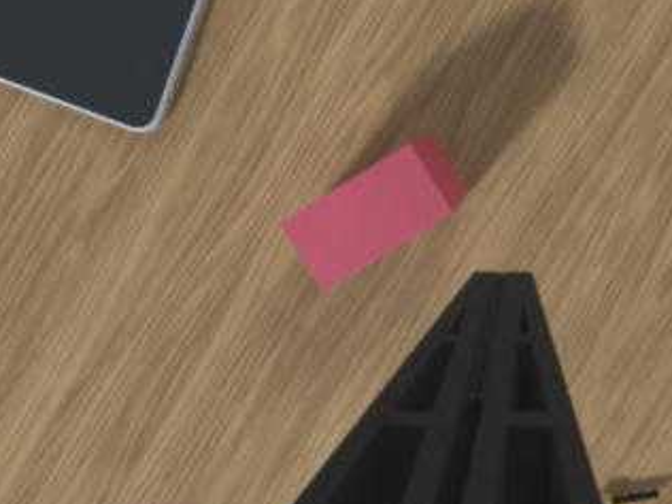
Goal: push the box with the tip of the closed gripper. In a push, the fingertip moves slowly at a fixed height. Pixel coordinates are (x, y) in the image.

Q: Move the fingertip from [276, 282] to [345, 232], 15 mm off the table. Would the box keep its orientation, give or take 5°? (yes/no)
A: yes
